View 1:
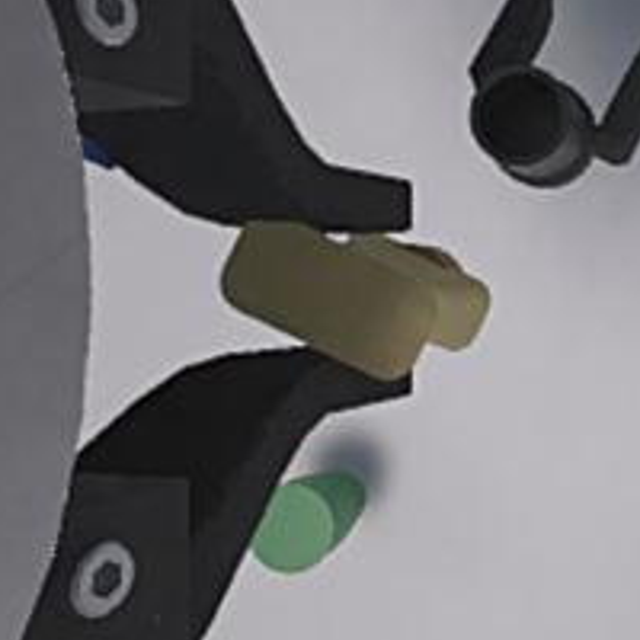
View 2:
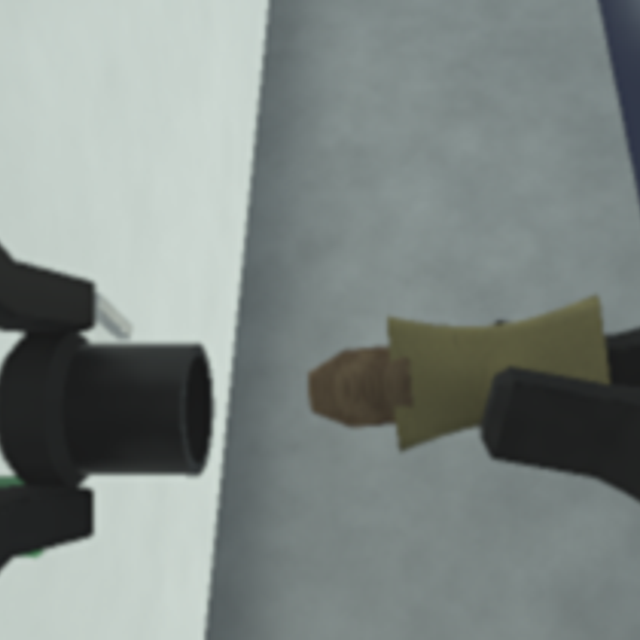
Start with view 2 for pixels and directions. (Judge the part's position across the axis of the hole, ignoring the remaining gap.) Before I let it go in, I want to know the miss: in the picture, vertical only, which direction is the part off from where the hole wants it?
Up

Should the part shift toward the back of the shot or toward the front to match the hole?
Toward the front

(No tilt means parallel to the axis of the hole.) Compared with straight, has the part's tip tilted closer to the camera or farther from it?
Farther from the camera.

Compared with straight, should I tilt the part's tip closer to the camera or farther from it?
Closer to the camera.

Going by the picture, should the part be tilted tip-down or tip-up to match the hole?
tip-up

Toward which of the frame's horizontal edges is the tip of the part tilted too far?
Toward the bottom edge
